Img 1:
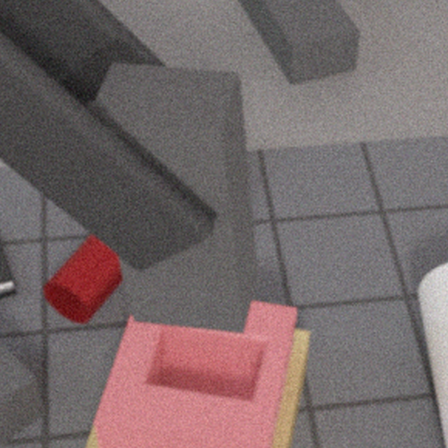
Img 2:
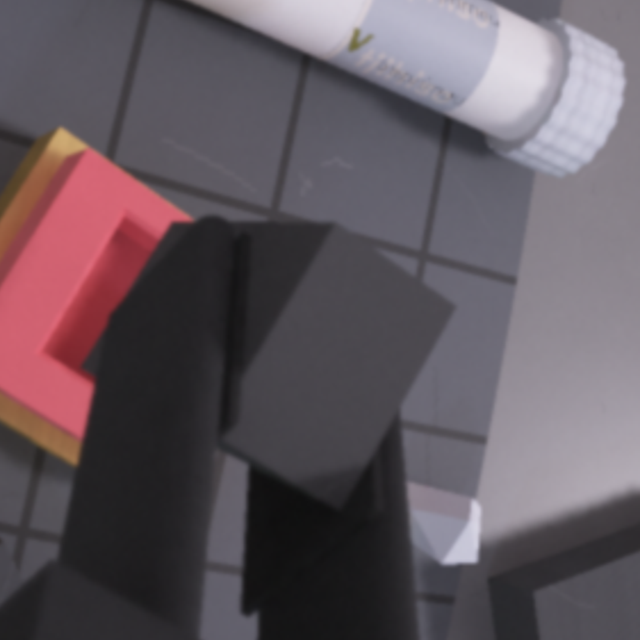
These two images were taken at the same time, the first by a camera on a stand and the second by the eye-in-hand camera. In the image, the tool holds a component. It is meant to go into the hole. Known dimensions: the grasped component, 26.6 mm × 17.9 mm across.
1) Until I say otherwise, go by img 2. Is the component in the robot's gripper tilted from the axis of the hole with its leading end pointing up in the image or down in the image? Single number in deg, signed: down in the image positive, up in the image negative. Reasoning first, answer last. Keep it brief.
Leading end at [173, 324]
50 mm back along its center line: [296, 357]
If it were straight, that would be at [318, 330]
The difference has a component of 26.8 px down in the image
At about 8.43 px/mm, that's 26.8 / 8.43 = 3.2 mm
Its tail end leans asin(3.2 / 50) = 4° that way, so its leading end points up in the image
Answer: -4
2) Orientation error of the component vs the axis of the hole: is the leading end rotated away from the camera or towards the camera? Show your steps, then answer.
Leading end at [173, 324]
50 mm back along its center line: [296, 357]
If it were straight, that would be at [318, 330]
The difference has a component of 20.9 px towards the camera
At about 7.64 px/mm, that's 20.9 / 7.64 = 2.7 mm
Its tail end leans asin(2.7 / 50) = 3° that way, so its leading end points away from the camera
Answer: away
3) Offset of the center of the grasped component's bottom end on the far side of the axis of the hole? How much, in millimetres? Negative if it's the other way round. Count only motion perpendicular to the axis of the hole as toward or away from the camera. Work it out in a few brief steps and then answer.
Img 2: leading end at [173, 324], hole at [129, 312]
Img 1: leading end at [196, 299], hole at [206, 360]
Let g be the gap along the axis, d the offset away from img 2's camera, and s the offset downward in img 2
s ≈ 1.8 mm
In img 2 it looks 6.8 mm out along the axis: 0.31 g + 0.95 d - 0.01 s = 6.8
In img 1 it looks 14.6 mm out along the axis: 0.58 g - 0.78 d - 0.22 s = 14.6
Solving: g = 24.7 mm, d = -0.9 mm
Answer: -0.9
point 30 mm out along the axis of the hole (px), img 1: [204, 285]
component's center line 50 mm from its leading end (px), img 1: [172, 141]
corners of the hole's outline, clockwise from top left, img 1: [163, 322], [266, 339], [252, 399], [145, 381]
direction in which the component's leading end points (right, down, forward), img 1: [0.02, 0.68, 0.74]
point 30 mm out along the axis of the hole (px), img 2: [192, 313]
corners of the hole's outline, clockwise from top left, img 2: [125, 215], [212, 274], [133, 409], [42, 351]
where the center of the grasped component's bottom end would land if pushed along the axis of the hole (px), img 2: [124, 322]
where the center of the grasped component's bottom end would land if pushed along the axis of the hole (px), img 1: [199, 359]
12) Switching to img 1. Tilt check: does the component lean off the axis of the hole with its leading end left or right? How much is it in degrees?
right, 4°
